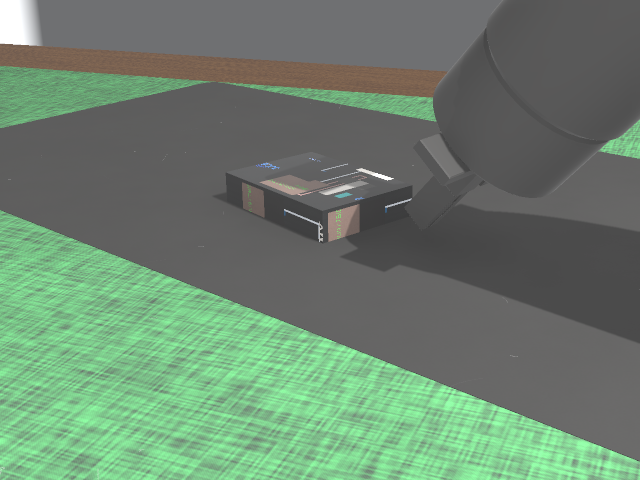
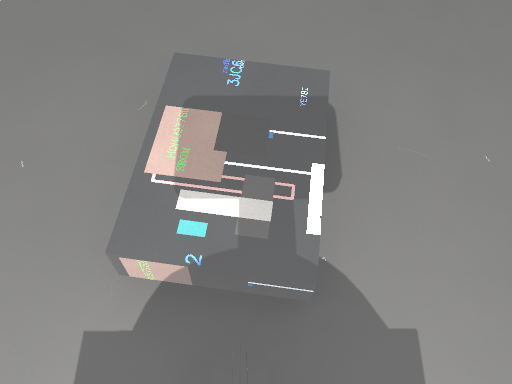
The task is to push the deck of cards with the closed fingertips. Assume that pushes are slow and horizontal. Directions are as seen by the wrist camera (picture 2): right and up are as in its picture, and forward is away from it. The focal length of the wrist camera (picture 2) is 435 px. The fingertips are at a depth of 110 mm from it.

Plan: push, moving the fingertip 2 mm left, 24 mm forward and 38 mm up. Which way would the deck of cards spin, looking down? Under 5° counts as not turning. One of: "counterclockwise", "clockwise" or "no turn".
no turn

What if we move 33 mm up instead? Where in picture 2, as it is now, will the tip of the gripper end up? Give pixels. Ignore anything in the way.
[239, 236]
